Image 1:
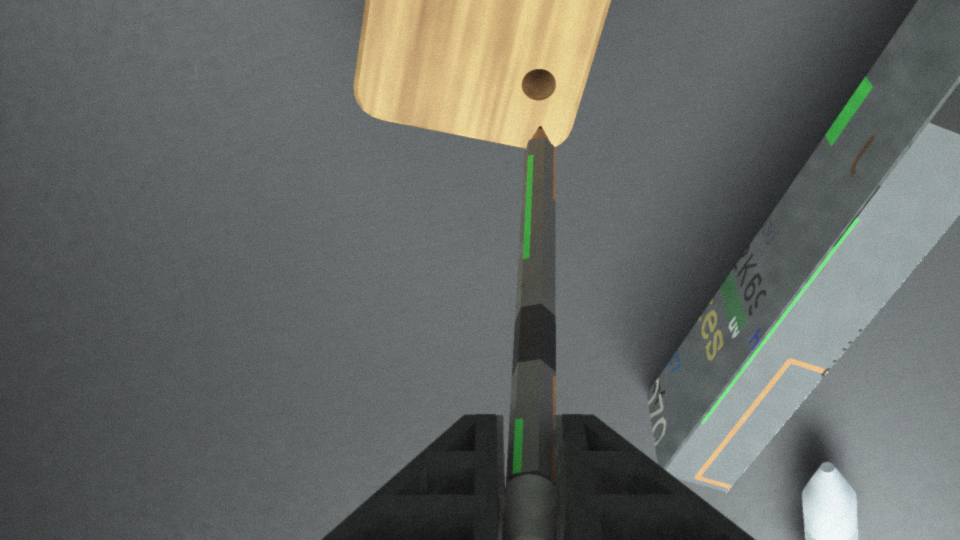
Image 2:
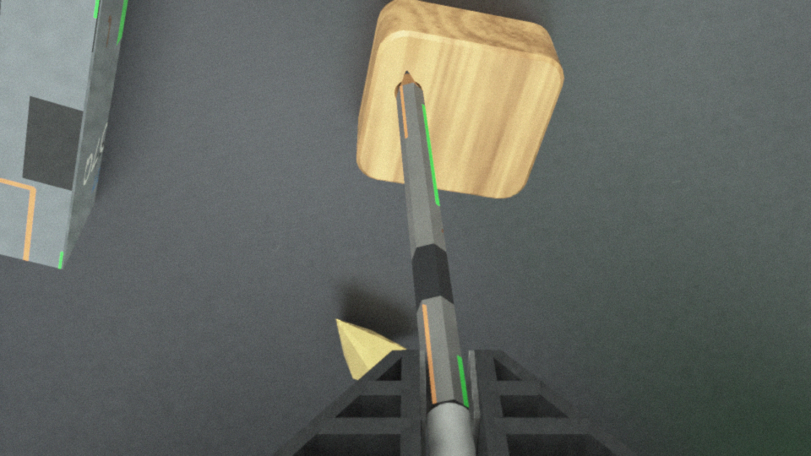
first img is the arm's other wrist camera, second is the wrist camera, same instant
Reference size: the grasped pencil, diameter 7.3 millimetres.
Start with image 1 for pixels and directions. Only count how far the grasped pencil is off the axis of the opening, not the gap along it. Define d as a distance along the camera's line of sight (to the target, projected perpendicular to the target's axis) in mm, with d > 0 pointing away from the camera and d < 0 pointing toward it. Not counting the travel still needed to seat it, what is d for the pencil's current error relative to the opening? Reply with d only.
8.9
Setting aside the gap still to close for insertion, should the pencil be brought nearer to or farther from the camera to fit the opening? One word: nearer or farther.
nearer
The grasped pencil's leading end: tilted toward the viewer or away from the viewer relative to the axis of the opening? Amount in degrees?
away, 2 degrees
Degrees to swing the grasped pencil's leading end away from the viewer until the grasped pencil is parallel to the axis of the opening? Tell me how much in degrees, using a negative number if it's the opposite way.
-2
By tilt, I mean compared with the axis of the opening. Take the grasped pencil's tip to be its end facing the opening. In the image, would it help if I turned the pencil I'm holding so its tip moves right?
No
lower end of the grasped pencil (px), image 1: (540, 127)
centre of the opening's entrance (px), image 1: (538, 84)
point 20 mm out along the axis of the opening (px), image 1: (540, 126)
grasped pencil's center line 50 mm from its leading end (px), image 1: (537, 243)
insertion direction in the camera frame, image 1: [0.02, -0.61, 0.79]
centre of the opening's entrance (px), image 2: (408, 92)
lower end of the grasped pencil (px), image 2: (406, 71)
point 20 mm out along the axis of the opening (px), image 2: (410, 130)
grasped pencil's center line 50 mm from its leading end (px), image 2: (420, 184)
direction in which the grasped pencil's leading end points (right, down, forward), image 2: [-0.06, -0.65, 0.75]
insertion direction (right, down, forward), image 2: [-0.02, -0.63, 0.78]
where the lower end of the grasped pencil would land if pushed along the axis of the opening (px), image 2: (406, 64)
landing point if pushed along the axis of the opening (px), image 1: (539, 118)
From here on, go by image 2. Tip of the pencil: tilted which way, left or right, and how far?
2° to the left
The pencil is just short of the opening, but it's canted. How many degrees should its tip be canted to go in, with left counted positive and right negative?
-2°
